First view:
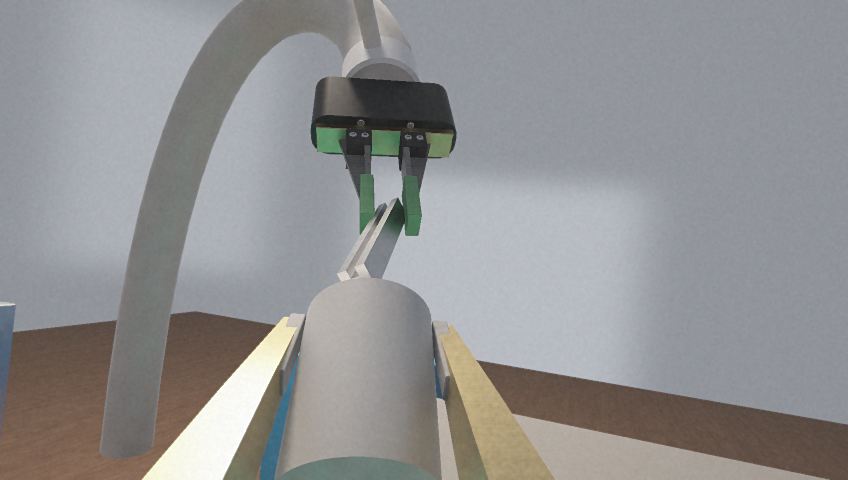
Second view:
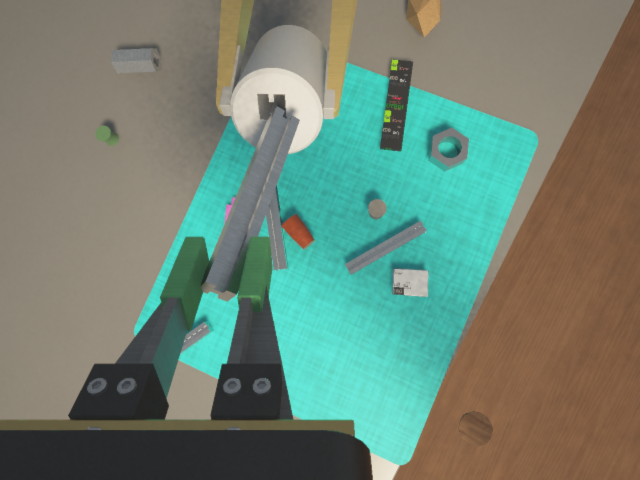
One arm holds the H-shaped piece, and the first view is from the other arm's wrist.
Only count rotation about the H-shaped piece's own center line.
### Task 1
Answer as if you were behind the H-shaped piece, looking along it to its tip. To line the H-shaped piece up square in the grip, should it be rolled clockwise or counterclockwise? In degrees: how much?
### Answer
counterclockwise, 29°

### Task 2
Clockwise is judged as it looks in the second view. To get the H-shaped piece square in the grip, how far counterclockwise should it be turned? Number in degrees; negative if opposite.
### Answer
29

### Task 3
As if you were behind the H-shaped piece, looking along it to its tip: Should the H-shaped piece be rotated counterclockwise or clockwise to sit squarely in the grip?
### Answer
counterclockwise

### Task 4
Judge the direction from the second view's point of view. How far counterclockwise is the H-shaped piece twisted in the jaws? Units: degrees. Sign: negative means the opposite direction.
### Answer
-29
